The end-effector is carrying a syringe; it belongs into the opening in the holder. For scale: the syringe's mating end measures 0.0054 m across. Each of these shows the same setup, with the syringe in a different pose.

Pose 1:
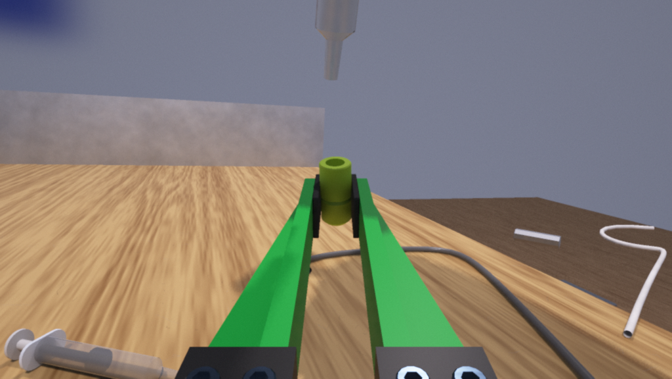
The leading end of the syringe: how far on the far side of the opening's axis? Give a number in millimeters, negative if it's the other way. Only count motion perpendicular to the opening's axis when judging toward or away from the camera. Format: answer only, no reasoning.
-2.1
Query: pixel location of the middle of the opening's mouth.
(335, 162)

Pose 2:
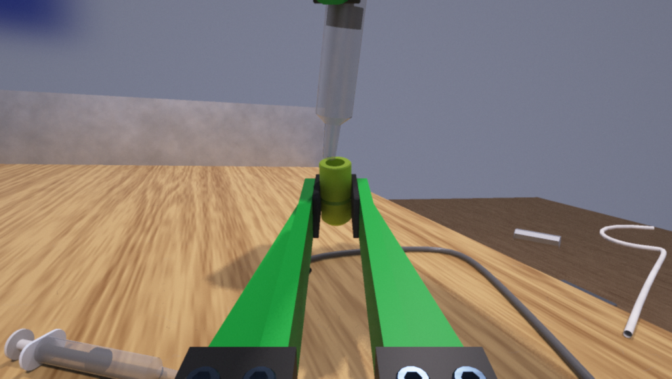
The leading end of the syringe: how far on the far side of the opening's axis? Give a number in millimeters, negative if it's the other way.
-4.0
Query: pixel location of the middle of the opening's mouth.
(335, 162)
